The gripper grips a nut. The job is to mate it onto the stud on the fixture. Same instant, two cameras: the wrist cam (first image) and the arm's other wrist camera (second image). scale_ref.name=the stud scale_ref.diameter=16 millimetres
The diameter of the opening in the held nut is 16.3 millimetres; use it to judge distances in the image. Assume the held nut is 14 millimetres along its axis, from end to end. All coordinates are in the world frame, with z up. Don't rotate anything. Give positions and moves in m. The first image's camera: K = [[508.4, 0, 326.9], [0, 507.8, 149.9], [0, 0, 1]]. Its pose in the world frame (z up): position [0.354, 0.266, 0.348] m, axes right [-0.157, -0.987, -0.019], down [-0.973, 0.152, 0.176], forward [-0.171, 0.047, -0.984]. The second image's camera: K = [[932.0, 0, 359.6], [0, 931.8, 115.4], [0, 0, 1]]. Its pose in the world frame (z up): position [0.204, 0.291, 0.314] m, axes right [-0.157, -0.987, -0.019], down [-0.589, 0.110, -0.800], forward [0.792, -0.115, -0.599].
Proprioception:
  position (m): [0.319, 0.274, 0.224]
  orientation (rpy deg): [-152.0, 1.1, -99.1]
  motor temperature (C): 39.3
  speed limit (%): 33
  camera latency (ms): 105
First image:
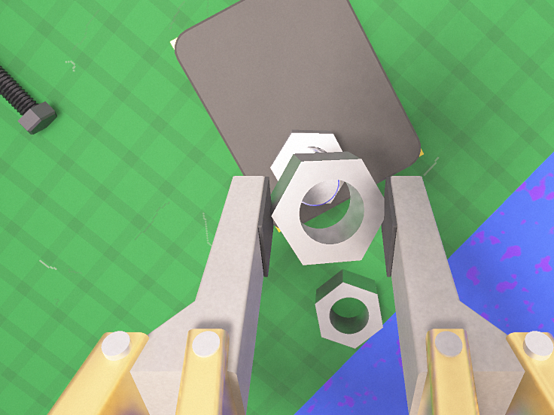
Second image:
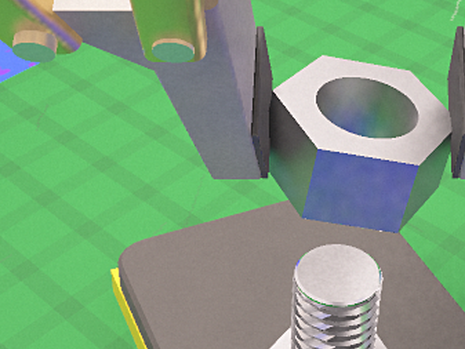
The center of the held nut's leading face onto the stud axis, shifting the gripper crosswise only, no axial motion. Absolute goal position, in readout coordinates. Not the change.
[0.320, 0.275, 0.224]

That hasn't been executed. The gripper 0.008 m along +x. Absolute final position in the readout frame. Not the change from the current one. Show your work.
Now at [0.319, 0.274, 0.224]
Move by [0.008, 0.000, 0.000]
x: 0.319 + 0.008 = 0.327
y: 0.274 + 0.000 = 0.274
z: 0.224 + 0.000 = 0.224
Answer: [0.327, 0.274, 0.224]
